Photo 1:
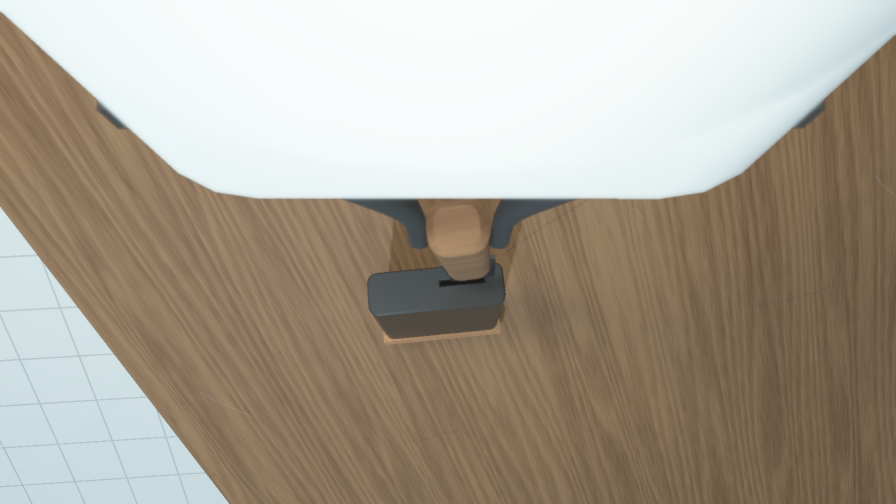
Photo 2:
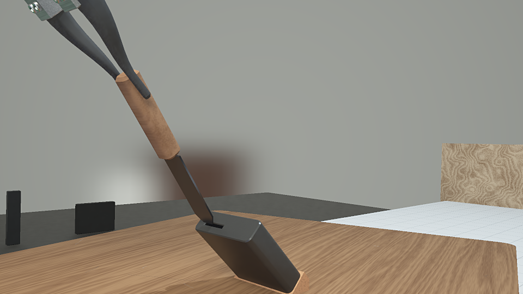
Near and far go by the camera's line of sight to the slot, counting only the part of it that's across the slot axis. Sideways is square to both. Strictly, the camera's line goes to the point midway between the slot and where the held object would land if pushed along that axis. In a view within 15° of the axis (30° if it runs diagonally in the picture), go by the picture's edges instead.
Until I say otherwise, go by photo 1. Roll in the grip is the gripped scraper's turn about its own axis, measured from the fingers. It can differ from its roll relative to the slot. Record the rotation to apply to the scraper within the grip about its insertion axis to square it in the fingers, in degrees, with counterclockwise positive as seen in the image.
-8°
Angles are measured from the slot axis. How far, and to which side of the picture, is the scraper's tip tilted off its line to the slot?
3° to the right
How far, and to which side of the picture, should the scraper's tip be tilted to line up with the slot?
3° to the left
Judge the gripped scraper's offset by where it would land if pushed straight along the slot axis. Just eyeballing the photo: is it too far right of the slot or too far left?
It's too far right.
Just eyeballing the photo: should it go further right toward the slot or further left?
It should go further left.
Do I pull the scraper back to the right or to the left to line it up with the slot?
left
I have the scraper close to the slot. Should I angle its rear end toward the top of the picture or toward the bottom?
Top
